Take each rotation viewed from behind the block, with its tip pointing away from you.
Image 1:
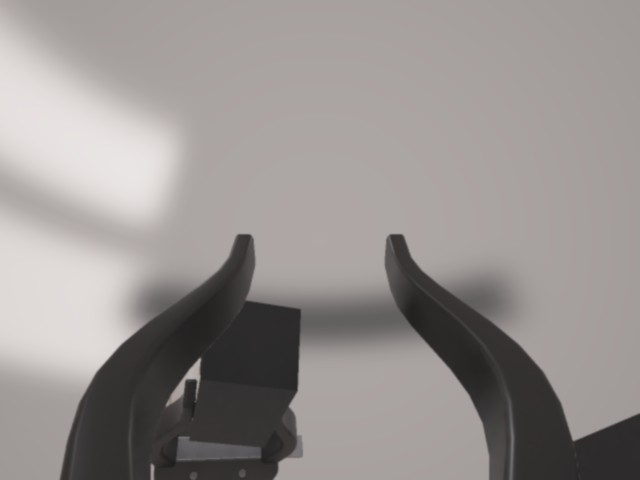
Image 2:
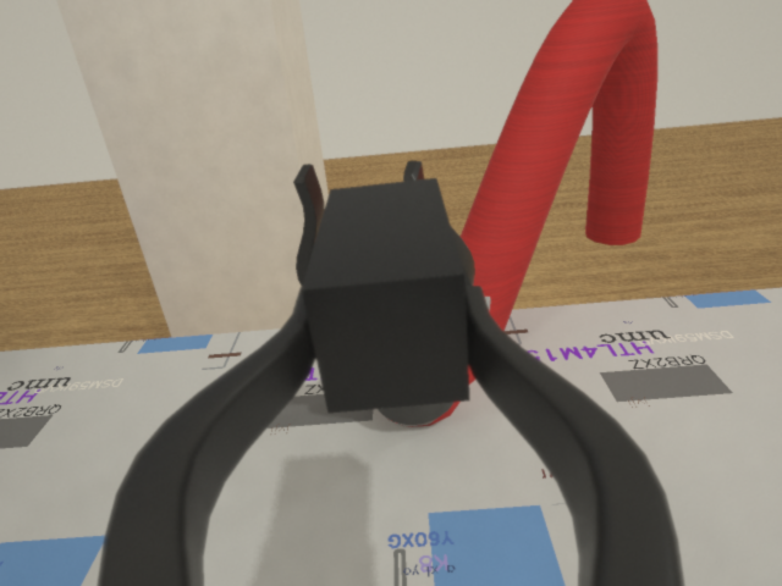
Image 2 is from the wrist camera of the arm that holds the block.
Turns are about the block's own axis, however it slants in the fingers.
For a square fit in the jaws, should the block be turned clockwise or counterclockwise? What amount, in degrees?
clockwise, 6 degrees
